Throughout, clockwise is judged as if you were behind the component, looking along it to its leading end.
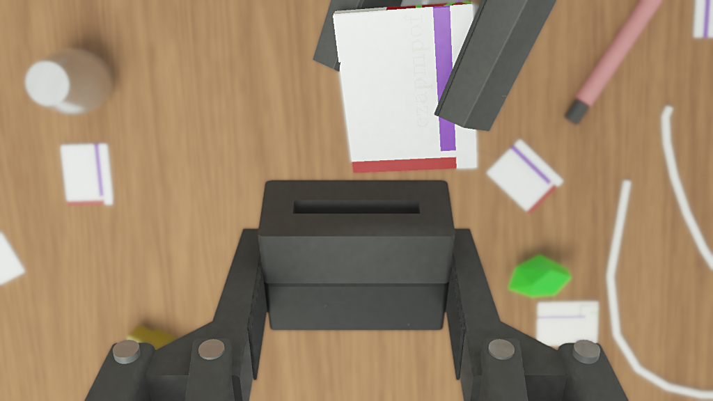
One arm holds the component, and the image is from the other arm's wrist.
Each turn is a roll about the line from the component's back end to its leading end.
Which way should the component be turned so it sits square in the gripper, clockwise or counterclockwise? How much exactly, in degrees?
Clockwise, 30°
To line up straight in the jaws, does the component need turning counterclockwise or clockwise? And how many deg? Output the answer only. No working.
Clockwise, 30°
